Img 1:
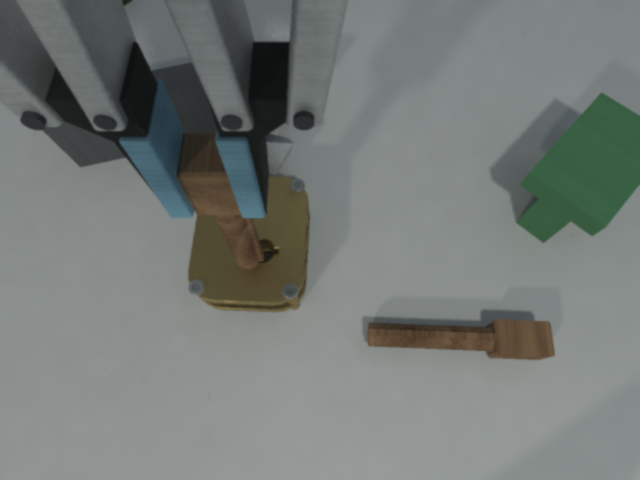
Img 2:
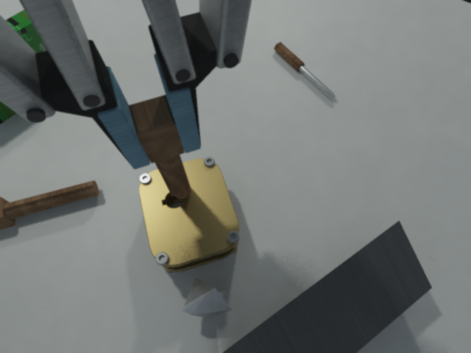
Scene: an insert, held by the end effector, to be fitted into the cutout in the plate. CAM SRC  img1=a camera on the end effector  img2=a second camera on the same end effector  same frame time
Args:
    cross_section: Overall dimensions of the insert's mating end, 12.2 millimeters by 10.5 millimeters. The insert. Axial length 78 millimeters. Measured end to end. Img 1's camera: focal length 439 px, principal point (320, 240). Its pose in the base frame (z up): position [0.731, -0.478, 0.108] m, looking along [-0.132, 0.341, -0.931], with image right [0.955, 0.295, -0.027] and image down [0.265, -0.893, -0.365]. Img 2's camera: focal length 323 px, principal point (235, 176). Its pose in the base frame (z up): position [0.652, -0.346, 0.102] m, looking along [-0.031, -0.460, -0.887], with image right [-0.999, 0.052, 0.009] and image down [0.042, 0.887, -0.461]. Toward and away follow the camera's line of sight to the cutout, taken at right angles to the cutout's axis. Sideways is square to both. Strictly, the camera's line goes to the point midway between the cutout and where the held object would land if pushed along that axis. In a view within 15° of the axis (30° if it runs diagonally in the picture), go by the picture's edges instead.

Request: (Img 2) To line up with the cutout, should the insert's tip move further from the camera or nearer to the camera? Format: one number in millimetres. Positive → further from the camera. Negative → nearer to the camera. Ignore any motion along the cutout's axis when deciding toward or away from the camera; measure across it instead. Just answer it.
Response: -3.4
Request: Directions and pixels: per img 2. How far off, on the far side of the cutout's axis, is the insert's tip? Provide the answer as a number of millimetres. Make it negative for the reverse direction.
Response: 3.4
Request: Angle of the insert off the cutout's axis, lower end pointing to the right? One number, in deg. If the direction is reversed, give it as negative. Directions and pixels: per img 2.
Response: 2
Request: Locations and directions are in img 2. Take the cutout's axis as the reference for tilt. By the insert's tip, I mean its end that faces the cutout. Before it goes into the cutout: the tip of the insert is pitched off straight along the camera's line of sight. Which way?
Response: Away from the lens
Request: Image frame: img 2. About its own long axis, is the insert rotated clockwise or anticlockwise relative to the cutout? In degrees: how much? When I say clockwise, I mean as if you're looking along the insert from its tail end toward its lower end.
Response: 3° anticlockwise
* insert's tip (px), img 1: (247, 258)
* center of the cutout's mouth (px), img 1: (262, 250)
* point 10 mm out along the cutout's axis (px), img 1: (258, 242)
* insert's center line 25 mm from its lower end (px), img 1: (238, 234)
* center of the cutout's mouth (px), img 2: (174, 199)
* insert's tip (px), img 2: (182, 190)
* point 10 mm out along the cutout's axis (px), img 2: (171, 192)
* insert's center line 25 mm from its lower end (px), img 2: (175, 173)
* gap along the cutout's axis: 0.4 mm
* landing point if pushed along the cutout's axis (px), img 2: (182, 190)
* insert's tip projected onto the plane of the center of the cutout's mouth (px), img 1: (248, 258)
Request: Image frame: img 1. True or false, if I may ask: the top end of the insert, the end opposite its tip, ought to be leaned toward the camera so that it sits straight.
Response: True
